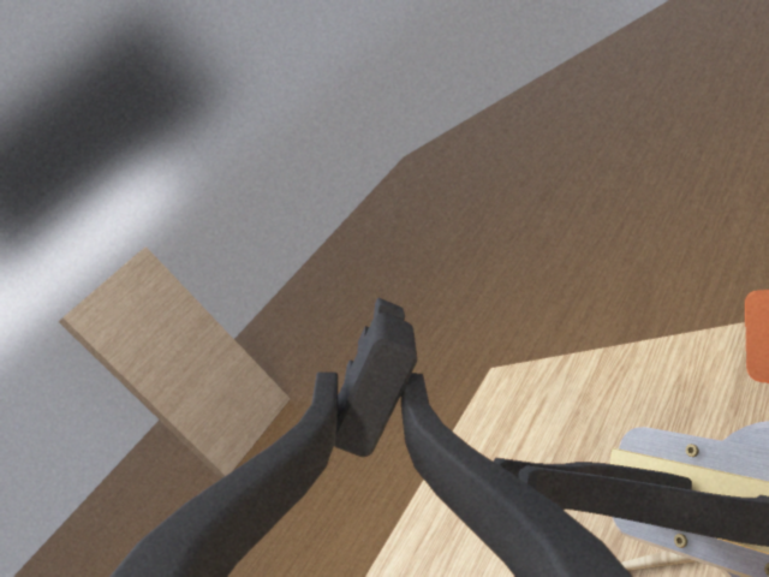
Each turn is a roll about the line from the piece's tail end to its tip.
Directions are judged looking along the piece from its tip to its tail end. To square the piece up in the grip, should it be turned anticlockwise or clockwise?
clockwise
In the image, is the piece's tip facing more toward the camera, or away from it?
away
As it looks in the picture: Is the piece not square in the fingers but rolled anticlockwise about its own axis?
no
